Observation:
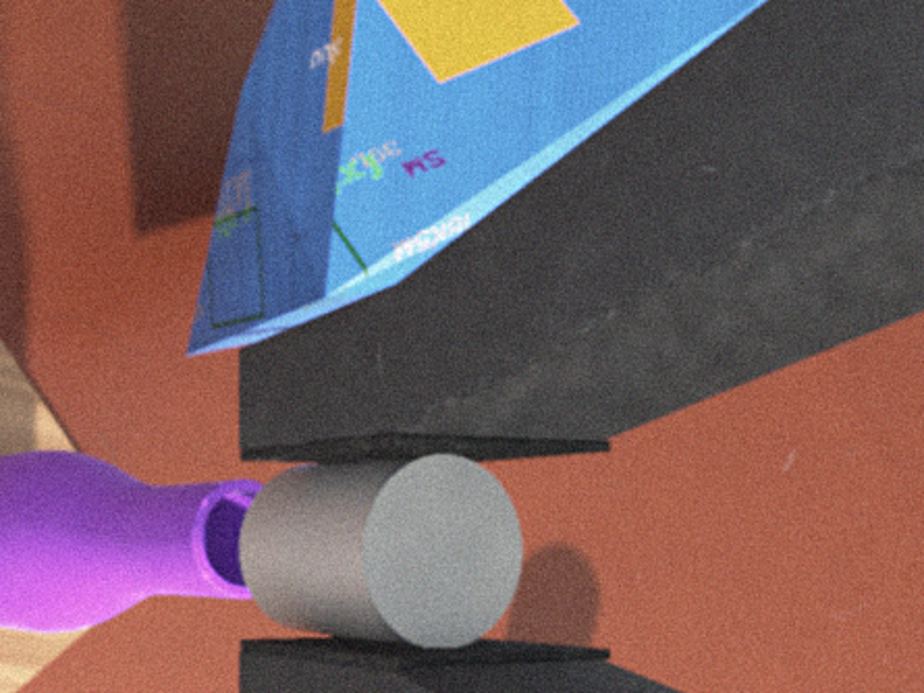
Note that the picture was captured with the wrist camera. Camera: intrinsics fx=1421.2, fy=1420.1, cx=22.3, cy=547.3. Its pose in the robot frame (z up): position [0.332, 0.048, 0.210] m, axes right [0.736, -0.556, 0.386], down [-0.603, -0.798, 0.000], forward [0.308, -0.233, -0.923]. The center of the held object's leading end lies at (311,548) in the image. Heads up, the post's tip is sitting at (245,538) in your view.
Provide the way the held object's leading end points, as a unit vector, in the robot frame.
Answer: [0.02, 0.00, -1.00]
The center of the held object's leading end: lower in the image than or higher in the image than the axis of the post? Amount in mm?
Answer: Lower, 1.0 mm
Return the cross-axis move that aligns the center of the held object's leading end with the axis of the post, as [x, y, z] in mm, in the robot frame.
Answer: [0.7, 0.7, 0.0]
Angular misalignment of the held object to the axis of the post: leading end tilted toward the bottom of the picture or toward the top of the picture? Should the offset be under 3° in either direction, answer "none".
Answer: none
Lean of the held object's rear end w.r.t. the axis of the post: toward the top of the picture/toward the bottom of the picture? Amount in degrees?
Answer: Down, 0.8°
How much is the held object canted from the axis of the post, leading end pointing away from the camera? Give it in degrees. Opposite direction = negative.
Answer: 0.9
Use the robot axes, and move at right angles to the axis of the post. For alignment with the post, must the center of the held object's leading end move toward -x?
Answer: No
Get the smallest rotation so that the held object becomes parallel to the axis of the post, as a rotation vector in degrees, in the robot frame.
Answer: [0, 1, 0]
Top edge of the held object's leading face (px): (311,464)
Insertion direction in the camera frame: [-0.39, 0.00, 0.92]
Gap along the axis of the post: 11.9 mm
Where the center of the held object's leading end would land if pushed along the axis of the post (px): (243,548)
